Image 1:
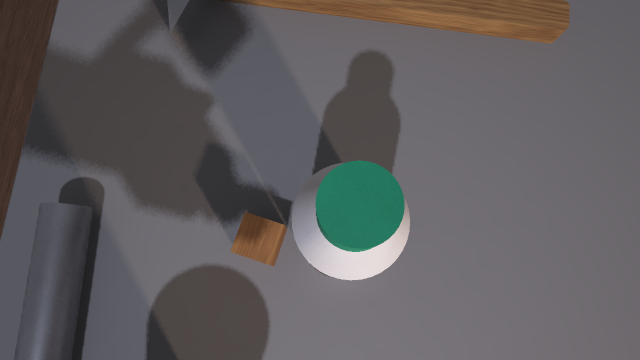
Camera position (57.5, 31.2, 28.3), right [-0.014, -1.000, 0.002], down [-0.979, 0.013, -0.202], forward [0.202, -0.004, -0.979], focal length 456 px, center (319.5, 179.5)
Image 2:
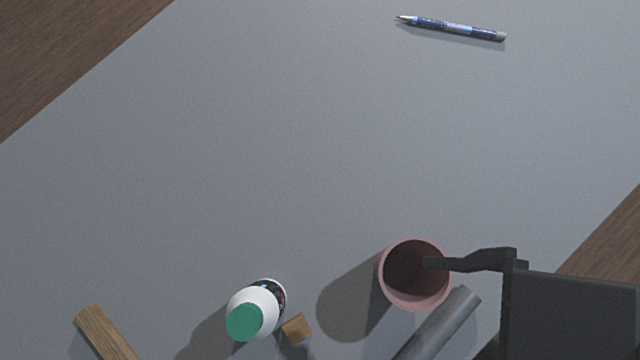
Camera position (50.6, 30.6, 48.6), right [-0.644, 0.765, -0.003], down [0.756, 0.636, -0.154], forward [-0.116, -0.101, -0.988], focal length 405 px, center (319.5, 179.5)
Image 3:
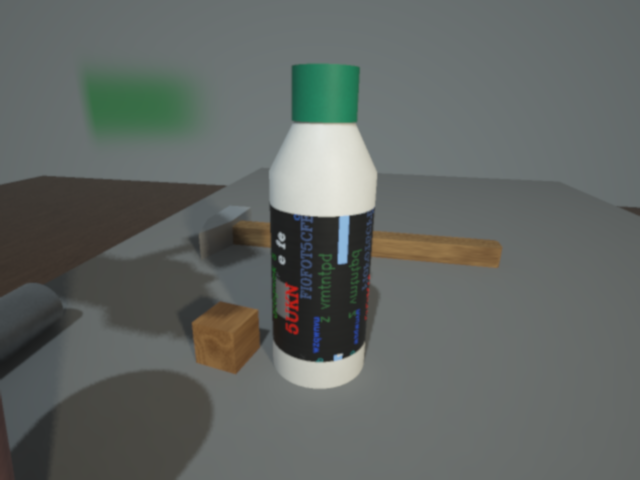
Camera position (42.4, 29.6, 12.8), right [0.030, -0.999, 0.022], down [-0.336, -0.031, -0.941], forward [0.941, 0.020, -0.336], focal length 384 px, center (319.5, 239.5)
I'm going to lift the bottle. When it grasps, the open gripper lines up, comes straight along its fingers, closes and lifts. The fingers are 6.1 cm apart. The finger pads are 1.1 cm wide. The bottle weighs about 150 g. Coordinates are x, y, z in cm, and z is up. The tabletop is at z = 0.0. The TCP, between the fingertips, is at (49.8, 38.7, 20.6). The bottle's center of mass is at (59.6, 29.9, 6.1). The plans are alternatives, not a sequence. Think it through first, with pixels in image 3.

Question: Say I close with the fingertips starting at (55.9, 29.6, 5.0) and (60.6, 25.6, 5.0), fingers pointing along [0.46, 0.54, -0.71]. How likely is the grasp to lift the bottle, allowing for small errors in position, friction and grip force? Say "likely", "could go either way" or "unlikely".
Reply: Open fingertips: (325, 309) and (404, 266)
Their height above the table: 5.0 cm
Way in: clear.
The fingers overlap it by 0.2 cm from their tips.
They only catch its edge, so the first finger pushes it aside.
Answer: unlikely

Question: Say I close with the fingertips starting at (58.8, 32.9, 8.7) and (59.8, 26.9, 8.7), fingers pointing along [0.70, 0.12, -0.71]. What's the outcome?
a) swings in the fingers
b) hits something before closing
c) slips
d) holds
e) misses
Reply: Open fingertips: (253, 201) and (388, 199)
Their height above the table: 8.7 cm
Way in: clear.
The fingers overlap it by 2.7 cm from their tips.
Width at the pads: 4.7 cm
Once gripped, the pads press on it head-on.
Weight: about 150 g
Center of mass: (321, 250)
The pads can hold that.
Answer: d

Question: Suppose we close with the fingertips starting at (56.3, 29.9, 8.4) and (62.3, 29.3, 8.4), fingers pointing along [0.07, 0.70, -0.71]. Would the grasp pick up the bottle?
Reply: Open fingertips: (319, 225) and (334, 191)
Their height above the table: 8.4 cm
Way in: clear.
The fingers overlap it by 2.8 cm from their tips.
Width at the pads: 4.7 cm
Once gripped, the pads press on it head-on.
Weight: about 150 g
Center of mass: (321, 250)
The pads can hold that.
Answer: Yes.
